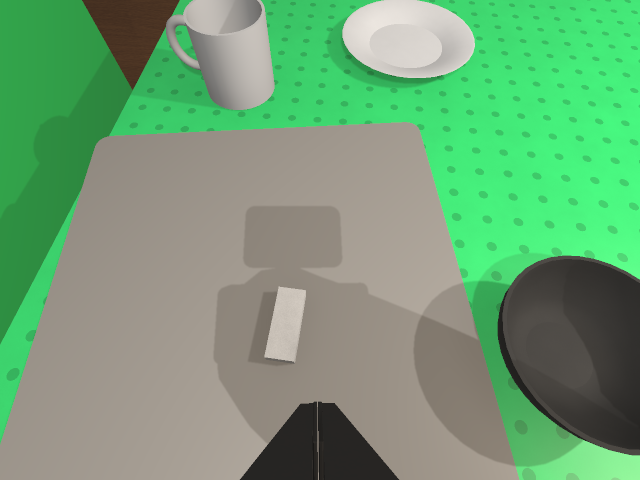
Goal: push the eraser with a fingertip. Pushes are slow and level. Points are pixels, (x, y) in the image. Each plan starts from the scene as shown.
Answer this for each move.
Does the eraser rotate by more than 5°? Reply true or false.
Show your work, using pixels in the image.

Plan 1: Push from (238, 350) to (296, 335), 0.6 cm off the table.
Center of mass: (286, 324)
Looking along the push, its line passes 1.1 cm right of the center of mass.
Pushing on the right turns it counterclockwise.
Answer: true

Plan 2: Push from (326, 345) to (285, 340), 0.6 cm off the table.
Center of mass: (286, 324)
Looking along the push, its line passes 1.3 cm left of the center of mass.
Pushing on the left turns it clockwise.
Answer: true

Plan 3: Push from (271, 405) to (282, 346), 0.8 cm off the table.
Center of mass: (286, 324)
The line of the push goes through the center of mass.
That leaves almost no lever to turn it.
Answer: false

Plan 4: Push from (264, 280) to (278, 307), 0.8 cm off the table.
Center of mass: (286, 324)
The line of the push goes through the center of mass.
The fingertip meets that side 53° from head-on, so it slides along it, and the force ends up left of the center of mass.
That turns it clockwise.
Answer: true

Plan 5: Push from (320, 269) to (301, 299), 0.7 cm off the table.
Center of mass: (286, 324)
The line of the push goes through the center of mass.
That leaves almost no lever to turn it.
Answer: false
